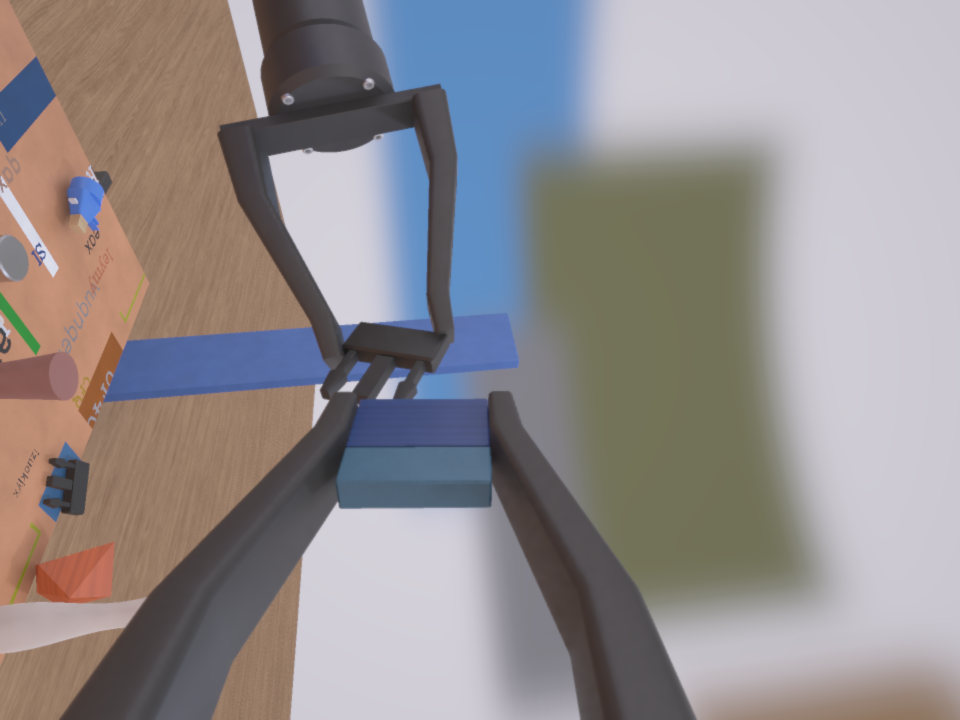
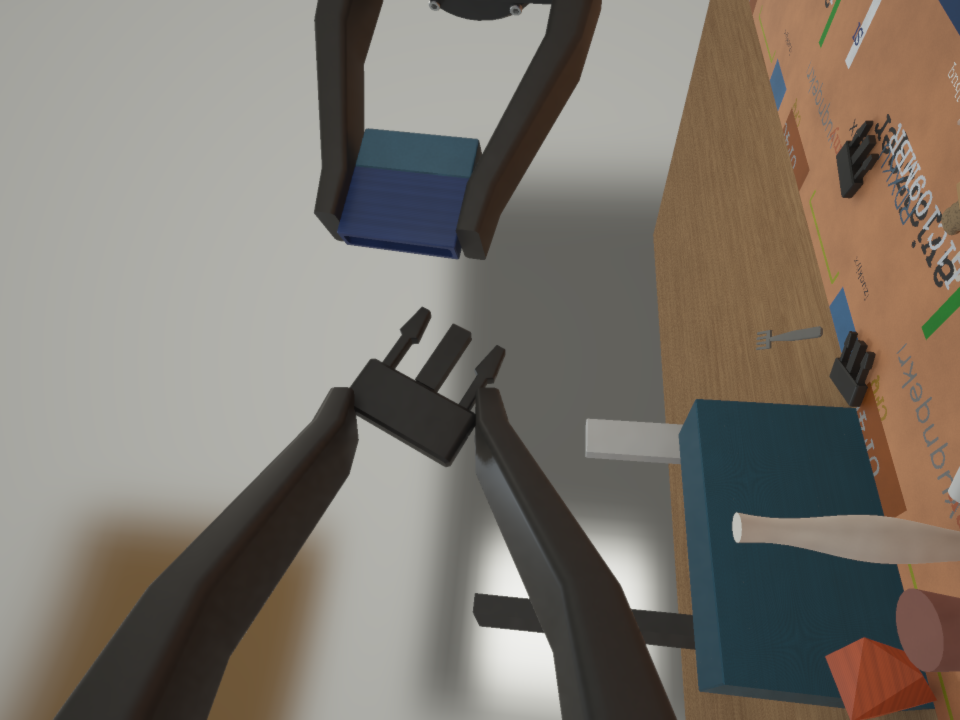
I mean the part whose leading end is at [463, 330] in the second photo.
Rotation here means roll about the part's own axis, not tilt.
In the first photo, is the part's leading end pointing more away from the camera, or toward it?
toward
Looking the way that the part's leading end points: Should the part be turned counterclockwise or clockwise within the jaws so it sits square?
clockwise
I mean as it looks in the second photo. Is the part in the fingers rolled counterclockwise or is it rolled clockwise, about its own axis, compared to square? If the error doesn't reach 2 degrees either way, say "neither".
counterclockwise
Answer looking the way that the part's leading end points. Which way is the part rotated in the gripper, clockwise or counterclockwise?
counterclockwise
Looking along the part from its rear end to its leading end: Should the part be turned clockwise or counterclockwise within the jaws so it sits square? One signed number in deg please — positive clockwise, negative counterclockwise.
4
